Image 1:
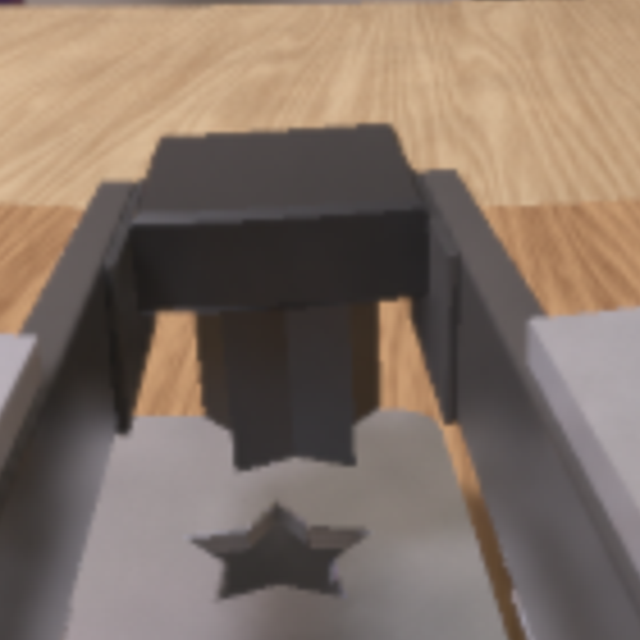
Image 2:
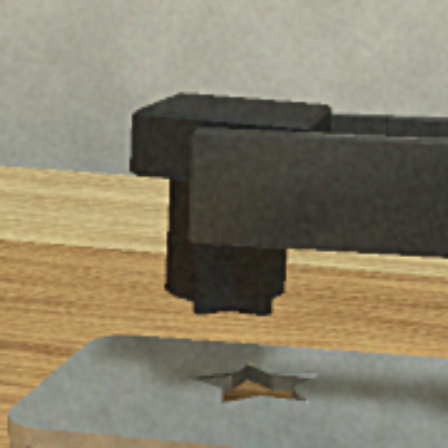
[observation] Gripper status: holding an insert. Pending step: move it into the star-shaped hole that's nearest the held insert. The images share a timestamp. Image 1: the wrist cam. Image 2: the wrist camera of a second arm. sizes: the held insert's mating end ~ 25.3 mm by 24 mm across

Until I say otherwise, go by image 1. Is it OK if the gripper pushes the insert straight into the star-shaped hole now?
Not yet. Tilt the insert's back end 2.6° away from the camera, pivoting on its leading end. Shift the insert 2.6 mm left and 6.9 mm towards the camera. Then push it straight in.
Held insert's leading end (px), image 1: [293, 434]
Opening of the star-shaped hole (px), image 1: [278, 551]
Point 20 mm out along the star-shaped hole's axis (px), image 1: [274, 432]
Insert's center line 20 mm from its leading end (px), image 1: [285, 309]
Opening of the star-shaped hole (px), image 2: [255, 383]
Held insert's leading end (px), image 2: [226, 302]
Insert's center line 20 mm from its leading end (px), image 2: [232, 207]
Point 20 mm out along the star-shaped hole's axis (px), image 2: [257, 287]
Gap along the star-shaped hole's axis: 15.7 mm
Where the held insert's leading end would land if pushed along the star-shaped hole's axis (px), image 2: [225, 376]
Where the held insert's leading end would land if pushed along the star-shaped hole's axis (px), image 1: [296, 524]

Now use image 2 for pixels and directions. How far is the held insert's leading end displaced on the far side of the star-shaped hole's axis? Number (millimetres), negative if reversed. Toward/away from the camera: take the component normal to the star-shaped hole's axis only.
3.9

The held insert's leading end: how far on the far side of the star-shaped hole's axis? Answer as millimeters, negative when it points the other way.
3.9
